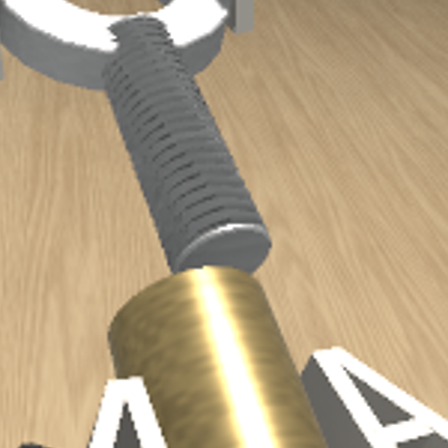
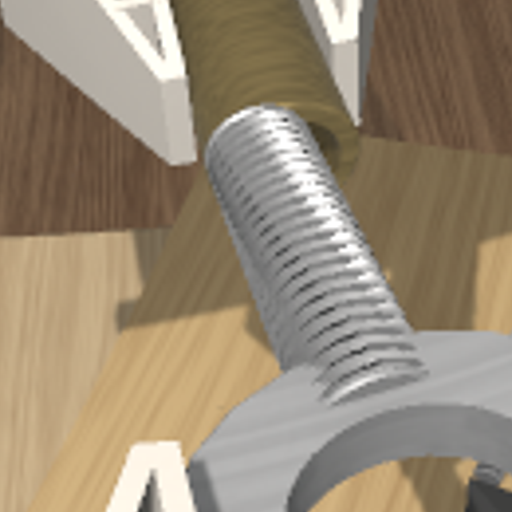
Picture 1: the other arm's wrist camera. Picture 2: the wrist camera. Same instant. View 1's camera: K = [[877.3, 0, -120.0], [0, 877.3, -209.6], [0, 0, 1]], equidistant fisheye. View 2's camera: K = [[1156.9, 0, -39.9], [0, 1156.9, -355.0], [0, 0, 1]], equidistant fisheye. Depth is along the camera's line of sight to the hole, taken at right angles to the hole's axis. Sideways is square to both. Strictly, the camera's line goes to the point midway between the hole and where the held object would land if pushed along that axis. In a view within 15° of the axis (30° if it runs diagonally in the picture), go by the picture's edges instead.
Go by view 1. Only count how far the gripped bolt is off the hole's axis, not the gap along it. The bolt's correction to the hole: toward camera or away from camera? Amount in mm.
Away from camera, 3 mm.
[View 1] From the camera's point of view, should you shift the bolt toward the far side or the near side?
The far side
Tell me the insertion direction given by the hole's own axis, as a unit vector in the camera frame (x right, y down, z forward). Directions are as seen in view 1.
[-0.02, 0.28, -0.96]
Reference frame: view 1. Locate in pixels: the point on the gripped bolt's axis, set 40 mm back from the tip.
(119, 18)
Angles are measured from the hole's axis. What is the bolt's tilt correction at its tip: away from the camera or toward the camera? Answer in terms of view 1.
The tip needs 5° toward the camera.
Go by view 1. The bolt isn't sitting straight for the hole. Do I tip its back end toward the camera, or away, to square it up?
Away
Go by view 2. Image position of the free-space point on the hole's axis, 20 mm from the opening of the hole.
(338, 317)
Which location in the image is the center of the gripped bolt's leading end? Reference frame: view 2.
(256, 146)
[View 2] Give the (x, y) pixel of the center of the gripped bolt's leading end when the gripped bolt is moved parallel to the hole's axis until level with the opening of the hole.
(251, 132)
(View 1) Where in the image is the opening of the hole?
(186, 317)
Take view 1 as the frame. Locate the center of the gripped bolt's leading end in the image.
(223, 262)
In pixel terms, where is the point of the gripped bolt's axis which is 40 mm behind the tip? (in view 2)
(402, 479)
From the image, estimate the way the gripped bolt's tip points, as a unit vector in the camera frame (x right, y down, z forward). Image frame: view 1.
[0.03, 0.35, -0.94]
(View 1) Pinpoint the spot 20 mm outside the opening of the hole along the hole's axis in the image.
(141, 182)
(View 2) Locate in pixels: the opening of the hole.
(286, 165)
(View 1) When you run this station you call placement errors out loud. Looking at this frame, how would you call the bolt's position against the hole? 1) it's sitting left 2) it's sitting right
2
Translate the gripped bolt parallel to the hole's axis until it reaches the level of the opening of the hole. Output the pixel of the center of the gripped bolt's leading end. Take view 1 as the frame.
(229, 278)
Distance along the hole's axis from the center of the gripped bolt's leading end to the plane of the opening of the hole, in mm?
2 mm
